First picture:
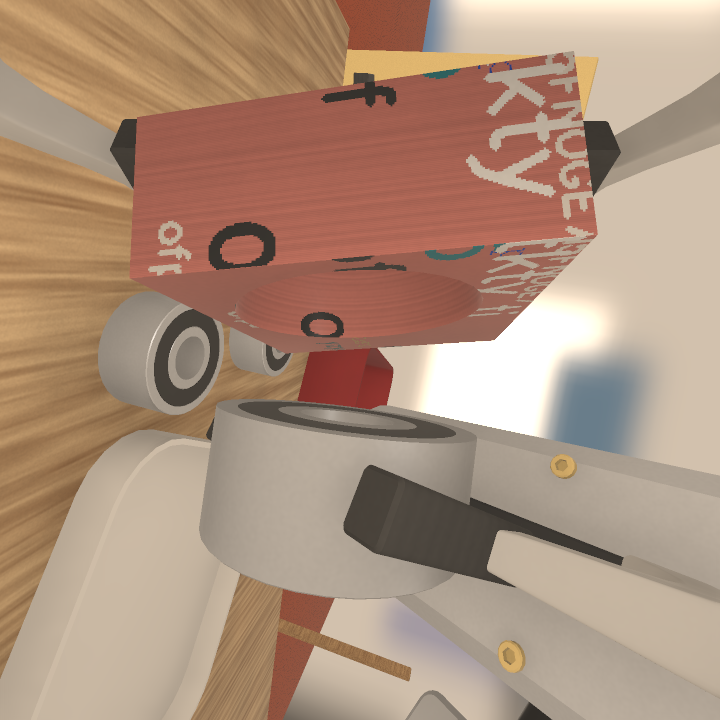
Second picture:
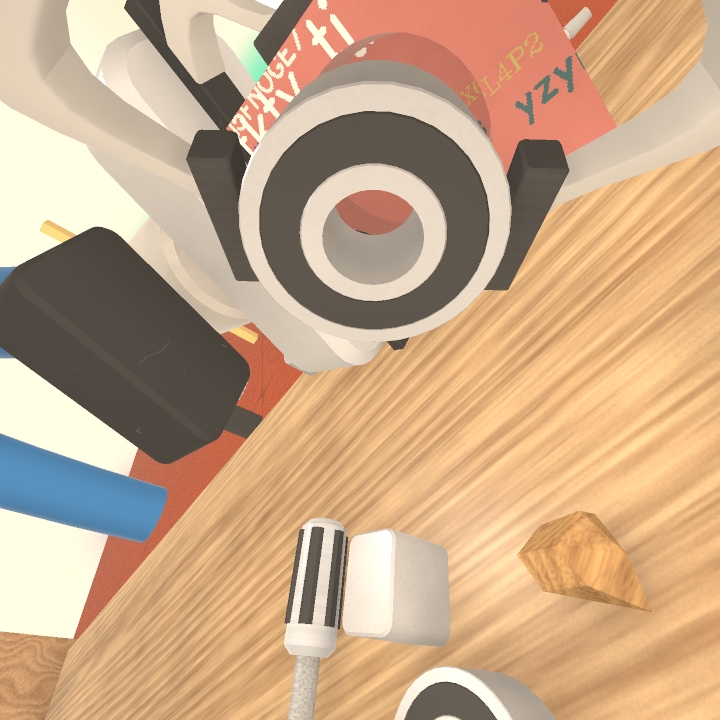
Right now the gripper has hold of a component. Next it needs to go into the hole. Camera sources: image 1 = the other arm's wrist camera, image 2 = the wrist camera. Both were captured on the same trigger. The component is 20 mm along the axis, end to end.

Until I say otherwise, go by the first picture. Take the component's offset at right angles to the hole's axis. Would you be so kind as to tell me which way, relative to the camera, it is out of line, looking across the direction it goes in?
Toward the camera
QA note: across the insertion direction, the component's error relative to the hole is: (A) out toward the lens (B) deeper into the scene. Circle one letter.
A
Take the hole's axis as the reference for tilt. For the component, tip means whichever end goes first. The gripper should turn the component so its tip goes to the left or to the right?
So the tip goes to the left.
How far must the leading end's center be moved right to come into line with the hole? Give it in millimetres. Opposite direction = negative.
2.7
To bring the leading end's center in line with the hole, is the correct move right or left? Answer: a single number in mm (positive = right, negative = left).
2.7
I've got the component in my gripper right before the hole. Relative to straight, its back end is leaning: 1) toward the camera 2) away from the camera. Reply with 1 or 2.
2
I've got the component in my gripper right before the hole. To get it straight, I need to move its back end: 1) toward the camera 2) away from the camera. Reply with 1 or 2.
1
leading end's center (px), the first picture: (347, 416)
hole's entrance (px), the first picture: (359, 313)
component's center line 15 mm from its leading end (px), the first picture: (336, 501)
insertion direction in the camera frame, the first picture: [-0.04, -0.99, 0.15]
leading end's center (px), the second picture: (374, 195)
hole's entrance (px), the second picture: (390, 156)
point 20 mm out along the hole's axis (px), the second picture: (373, 179)
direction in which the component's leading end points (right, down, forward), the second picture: [0.04, -0.68, 0.73]
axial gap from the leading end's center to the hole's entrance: 19.2 mm
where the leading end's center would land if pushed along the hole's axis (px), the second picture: (390, 170)
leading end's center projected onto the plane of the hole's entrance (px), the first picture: (344, 311)
